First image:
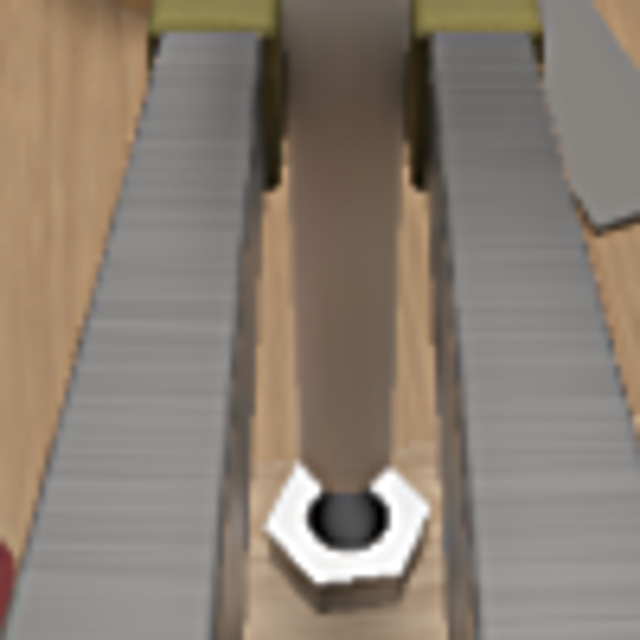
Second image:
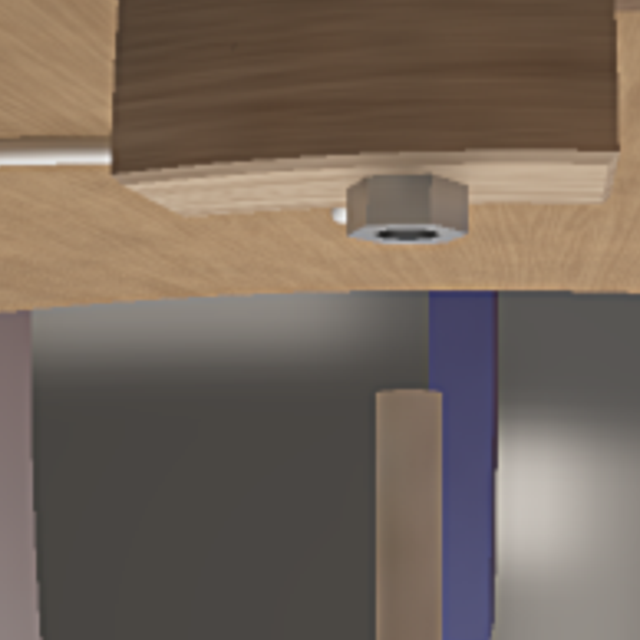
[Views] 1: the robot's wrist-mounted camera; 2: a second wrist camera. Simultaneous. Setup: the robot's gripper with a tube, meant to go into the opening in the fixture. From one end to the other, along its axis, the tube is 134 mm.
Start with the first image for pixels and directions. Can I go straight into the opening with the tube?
No. Tilt the tube's rear end 6 deg away from the camera, pivoting on its tip. Shift the tube 7 mm away from the camera. Then slide it straight in.
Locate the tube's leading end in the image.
[345, 452]
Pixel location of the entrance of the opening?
[348, 517]
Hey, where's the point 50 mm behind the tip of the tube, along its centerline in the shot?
[345, 180]
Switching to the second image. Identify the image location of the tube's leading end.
[409, 394]
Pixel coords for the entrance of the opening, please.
[407, 234]
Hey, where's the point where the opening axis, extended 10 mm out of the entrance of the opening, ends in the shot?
[406, 297]
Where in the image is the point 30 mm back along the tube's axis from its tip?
[409, 598]
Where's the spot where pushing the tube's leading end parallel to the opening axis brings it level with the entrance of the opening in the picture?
[409, 225]
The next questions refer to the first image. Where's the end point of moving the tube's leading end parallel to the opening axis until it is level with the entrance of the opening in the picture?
[344, 572]
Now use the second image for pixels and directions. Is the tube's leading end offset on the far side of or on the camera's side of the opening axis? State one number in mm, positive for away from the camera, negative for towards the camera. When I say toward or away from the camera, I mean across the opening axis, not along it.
-7
